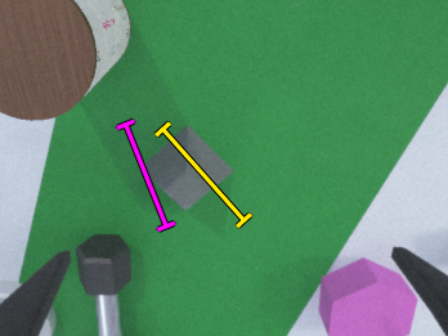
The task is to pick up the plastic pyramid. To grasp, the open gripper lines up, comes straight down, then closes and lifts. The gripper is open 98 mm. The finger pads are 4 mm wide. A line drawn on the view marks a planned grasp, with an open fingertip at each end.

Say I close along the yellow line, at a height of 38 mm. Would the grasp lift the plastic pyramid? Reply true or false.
false
